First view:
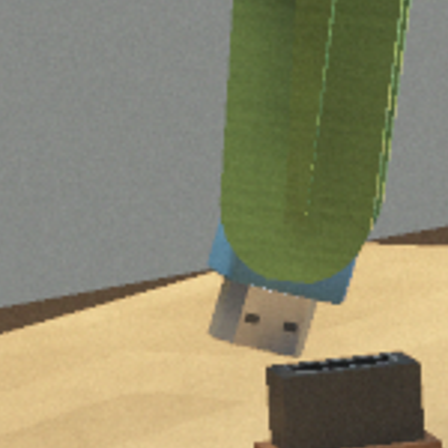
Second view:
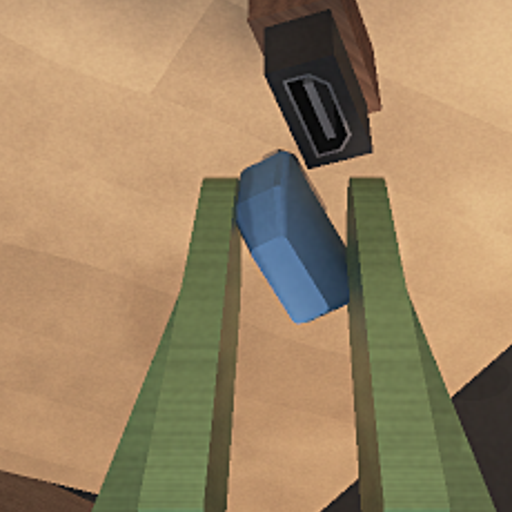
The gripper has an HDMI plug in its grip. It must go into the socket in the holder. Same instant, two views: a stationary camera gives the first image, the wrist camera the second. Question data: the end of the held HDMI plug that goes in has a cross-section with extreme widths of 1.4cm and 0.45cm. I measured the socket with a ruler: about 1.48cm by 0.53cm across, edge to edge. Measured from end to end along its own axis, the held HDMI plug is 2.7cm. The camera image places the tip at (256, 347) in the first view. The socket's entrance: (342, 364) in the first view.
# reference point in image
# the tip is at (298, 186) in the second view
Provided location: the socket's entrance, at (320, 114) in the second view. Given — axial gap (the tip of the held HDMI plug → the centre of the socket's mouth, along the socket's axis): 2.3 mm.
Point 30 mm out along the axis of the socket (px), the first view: (328, 152)
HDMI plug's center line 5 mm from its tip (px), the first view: (266, 314)
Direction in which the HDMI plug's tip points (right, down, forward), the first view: [-0.28, 0.96, 0.06]
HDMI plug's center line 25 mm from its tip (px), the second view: (290, 274)
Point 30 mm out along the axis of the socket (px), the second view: (331, 280)
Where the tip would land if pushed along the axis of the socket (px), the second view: (297, 175)
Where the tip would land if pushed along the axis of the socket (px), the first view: (257, 364)
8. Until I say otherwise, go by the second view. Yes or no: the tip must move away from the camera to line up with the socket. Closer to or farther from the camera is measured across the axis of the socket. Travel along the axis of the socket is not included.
No
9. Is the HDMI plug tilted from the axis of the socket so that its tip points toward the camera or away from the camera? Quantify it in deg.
Away, 20°
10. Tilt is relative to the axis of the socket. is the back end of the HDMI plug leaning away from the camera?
no
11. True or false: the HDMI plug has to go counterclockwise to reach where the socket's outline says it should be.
False.
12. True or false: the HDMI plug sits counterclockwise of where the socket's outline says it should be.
True.
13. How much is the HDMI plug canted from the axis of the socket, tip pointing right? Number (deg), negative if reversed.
3
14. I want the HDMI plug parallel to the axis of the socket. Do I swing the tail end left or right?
Right
